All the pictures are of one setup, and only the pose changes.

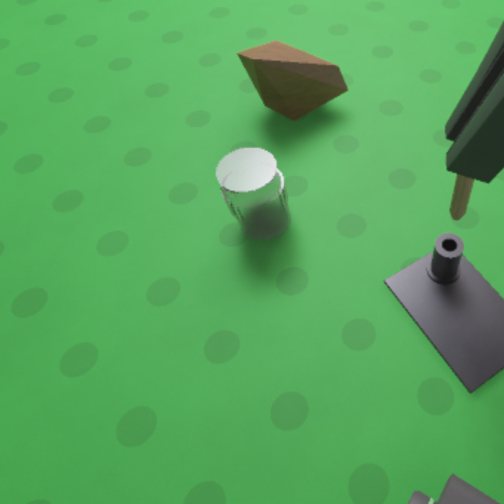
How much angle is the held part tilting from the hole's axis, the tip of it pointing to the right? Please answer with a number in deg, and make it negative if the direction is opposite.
0

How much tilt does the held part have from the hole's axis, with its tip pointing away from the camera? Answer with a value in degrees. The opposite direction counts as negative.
0
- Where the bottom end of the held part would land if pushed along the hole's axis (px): (449, 245)

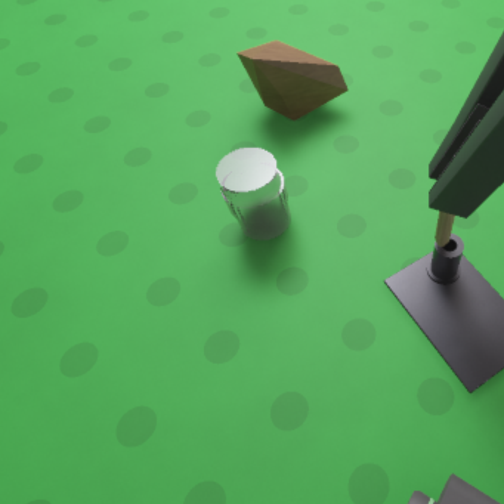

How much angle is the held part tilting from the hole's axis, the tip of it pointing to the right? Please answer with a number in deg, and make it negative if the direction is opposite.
0

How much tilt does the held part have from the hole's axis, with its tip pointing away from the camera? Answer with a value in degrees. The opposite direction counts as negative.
0
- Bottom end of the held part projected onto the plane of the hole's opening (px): (441, 244)

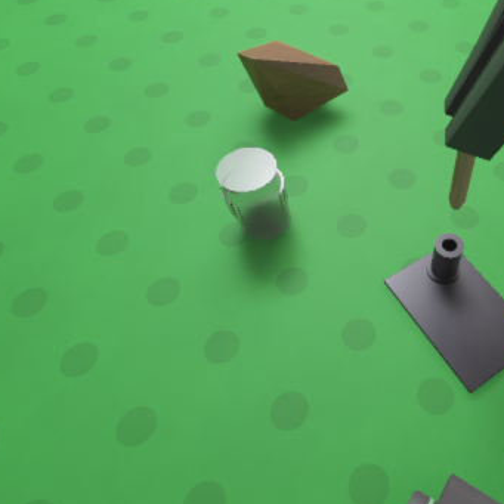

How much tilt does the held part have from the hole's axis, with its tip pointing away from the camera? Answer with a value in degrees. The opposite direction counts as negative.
-5
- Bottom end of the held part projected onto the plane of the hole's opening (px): (446, 247)

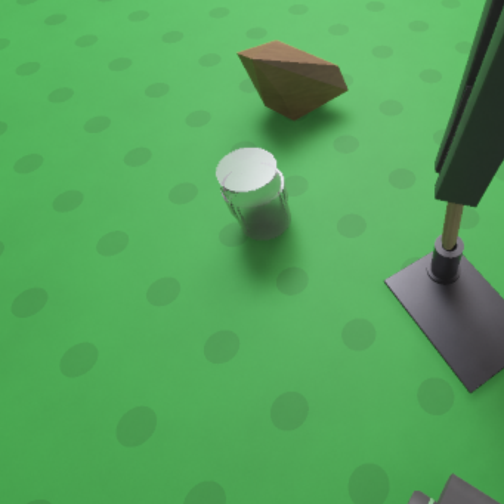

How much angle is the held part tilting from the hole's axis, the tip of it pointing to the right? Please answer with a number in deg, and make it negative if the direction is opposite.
2

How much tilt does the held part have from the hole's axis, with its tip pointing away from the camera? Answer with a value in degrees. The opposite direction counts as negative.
-9
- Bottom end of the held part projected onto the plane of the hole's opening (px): (446, 250)

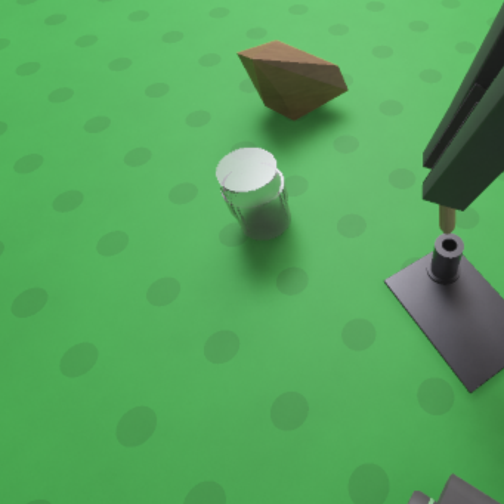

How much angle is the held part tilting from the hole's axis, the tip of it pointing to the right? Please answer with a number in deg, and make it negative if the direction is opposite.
6

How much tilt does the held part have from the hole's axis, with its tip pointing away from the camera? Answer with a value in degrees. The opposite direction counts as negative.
7
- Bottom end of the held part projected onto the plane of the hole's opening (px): (443, 246)

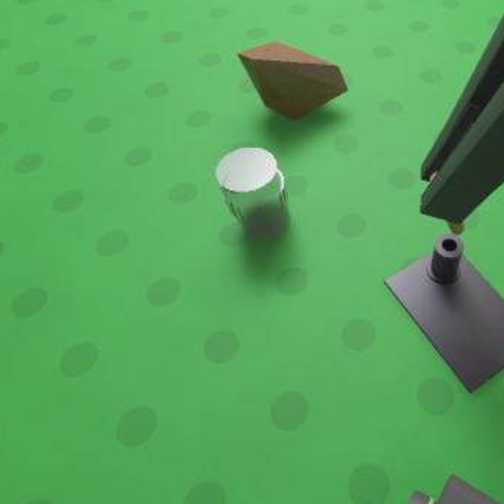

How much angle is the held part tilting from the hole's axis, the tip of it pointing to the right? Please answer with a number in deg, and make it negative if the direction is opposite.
14

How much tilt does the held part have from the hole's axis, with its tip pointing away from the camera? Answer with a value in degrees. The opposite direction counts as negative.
15
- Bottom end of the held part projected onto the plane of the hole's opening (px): (456, 239)

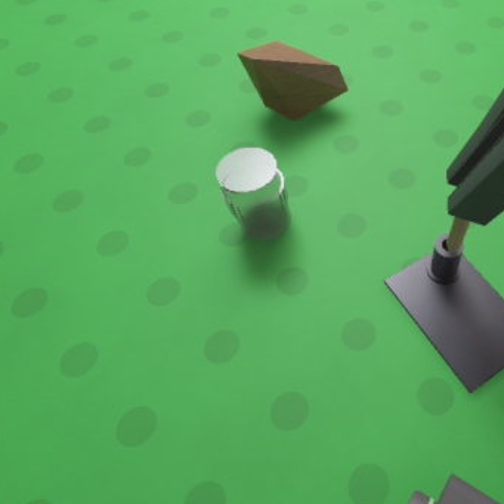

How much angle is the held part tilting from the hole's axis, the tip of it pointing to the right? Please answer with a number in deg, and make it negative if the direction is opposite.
-3
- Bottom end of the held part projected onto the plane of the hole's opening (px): (451, 250)

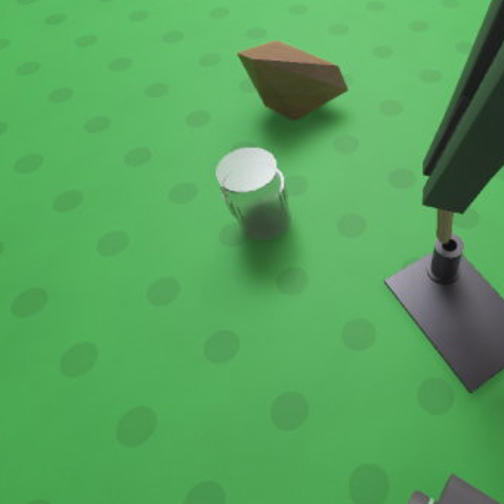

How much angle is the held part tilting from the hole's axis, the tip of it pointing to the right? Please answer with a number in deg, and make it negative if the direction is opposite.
5
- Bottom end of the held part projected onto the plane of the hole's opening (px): (442, 244)
